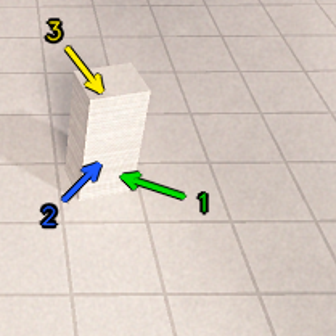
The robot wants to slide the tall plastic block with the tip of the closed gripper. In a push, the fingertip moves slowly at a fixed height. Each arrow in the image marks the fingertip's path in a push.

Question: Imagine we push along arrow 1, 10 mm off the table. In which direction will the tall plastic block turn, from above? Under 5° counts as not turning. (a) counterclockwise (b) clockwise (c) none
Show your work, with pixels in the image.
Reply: The push goes from [182, 196] to [123, 177].
In the image, it goes mostly left.
The center of mass is at [104, 133]. Projected to the push's height, it's at [99, 169].
The push's line passes through the center of mass.
Pushing left, through the center of mass, slides it with almost no turn.
Answer: c
